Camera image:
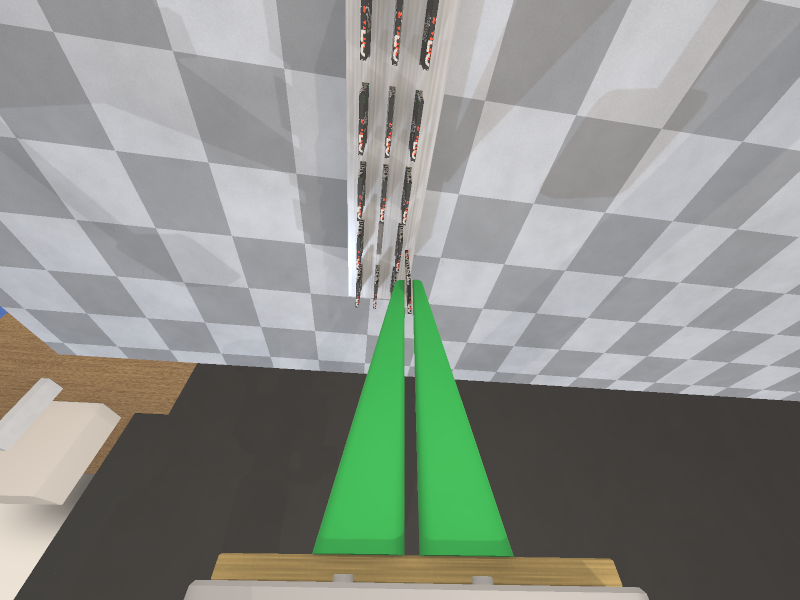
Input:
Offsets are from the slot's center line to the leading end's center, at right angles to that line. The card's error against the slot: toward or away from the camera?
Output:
Away
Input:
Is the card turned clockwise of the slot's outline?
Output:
No.
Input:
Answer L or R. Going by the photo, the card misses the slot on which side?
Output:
R
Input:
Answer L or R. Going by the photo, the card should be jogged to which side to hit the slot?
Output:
L
